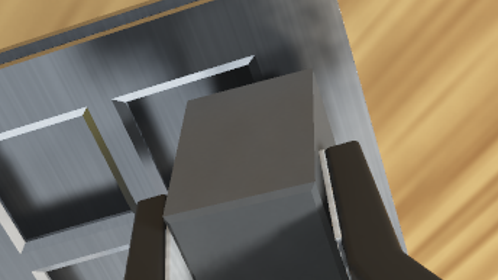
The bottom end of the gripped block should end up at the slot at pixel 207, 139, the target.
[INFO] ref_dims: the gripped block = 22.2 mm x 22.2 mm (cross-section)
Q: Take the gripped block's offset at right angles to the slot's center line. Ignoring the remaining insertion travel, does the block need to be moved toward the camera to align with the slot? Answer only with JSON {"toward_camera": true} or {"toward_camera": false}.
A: {"toward_camera": false}
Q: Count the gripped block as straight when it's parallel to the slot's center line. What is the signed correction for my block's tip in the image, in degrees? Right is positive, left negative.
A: -4°
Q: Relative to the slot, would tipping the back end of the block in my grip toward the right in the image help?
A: Yes
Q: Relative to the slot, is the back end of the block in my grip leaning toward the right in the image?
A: No
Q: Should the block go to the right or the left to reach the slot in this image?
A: The left
